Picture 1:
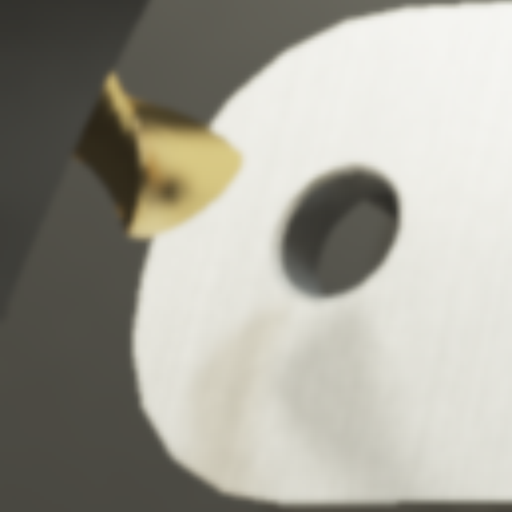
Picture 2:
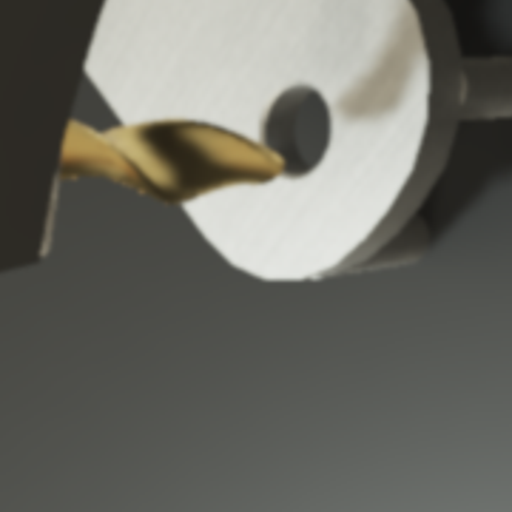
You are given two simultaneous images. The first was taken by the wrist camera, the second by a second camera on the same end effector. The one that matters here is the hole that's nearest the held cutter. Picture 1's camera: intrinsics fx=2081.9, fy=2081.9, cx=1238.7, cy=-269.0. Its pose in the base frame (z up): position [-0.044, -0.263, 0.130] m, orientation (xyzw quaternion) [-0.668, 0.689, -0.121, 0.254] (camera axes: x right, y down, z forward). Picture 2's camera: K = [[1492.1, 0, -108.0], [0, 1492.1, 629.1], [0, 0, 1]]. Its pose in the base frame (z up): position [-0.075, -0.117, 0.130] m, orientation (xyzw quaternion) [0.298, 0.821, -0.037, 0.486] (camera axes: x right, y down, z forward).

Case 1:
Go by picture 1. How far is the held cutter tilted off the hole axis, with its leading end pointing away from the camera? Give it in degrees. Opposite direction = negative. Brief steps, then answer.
If it were straight, the held cutter would be seen about 41° from end-on
It's seen about 33° from end-on
Its rear end leans 41 - 33 = 8° nearer to the camera, so its leading end points further from the camera
Answer: 8
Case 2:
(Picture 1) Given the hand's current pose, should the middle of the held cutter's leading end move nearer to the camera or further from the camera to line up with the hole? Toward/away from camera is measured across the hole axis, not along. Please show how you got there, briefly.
Picture 1: leading end at (189, 193), hole at (336, 231)
Picture 2: leading end at (255, 167), hole at (294, 130)
Let g be the gap along the axis, d the offset away from picture 1's camera, and s the offset downward in picture 1
s ≈ 1.9 mm
In picture 1 it looks 8.0 mm out along the axis: 0.61 g + 0.79 d - 0.01 s = 8.0
In picture 2 it looks 3.2 mm out along the axis: 0.65 g - 0.26 d - 0.71 s = 3.2
Solving: g = 8.4 mm, d = 3.6 mm
Answer: Nearer
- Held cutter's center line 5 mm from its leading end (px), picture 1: (145, 165)
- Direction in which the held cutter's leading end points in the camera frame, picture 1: [0.04, 0.50, 0.86]
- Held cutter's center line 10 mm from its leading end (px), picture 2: (165, 161)
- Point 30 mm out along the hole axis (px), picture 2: (40, 150)
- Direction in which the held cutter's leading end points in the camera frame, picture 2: [0.87, -0.10, 0.48]
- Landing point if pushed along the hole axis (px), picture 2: (320, 160)
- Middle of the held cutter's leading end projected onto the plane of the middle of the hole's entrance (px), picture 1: (274, 237)
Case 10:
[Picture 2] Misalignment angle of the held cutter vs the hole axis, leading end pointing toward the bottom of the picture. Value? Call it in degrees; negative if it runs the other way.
7
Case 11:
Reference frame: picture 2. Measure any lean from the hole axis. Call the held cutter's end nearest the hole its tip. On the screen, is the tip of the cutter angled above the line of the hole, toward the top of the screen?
No
